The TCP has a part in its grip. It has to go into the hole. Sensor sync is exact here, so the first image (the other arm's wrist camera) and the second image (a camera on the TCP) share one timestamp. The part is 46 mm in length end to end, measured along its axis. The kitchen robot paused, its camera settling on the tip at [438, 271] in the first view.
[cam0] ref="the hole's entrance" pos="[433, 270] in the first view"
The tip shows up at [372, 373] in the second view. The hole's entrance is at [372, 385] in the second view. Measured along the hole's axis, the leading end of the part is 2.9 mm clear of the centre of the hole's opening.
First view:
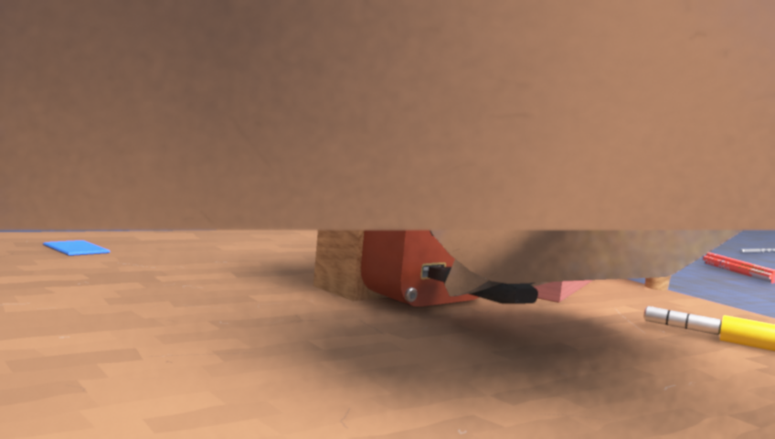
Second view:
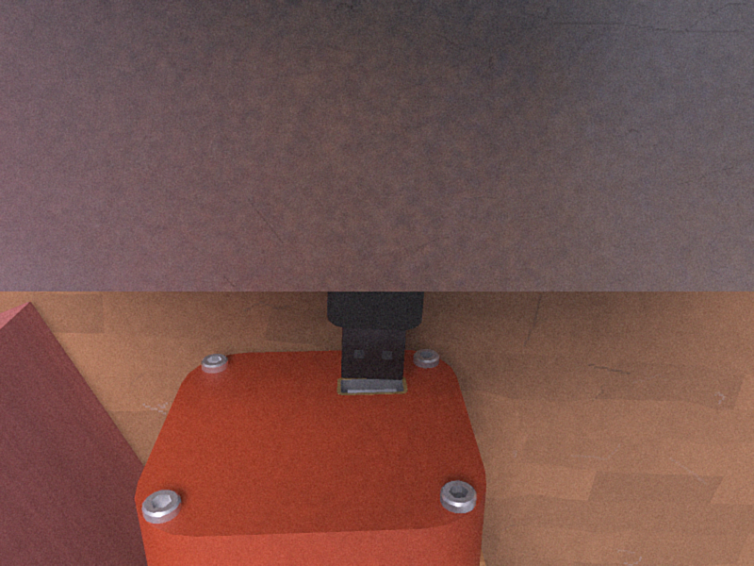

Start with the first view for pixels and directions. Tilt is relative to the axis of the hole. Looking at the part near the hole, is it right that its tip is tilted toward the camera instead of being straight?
No

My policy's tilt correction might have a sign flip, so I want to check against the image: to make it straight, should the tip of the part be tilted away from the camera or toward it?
The tip should be tilted toward the camera.

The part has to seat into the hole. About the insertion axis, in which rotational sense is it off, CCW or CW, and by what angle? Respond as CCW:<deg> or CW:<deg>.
CW:3
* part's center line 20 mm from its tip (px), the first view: [474, 281]
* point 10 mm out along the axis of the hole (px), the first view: [451, 276]
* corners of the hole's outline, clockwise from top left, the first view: [422, 265], [444, 263], [443, 275], [421, 277]
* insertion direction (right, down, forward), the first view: [-0.66, -0.16, 0.74]
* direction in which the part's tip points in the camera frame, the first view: [-0.63, -0.13, 0.77]
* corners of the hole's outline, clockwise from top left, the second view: [340, 379], [402, 378], [404, 391], [340, 393]
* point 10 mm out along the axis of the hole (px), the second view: [371, 341]
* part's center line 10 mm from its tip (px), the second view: [374, 328]
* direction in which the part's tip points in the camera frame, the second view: [-0.04, 0.91, 0.42]
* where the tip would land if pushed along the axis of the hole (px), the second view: [372, 385]
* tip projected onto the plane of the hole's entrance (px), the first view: [433, 270]
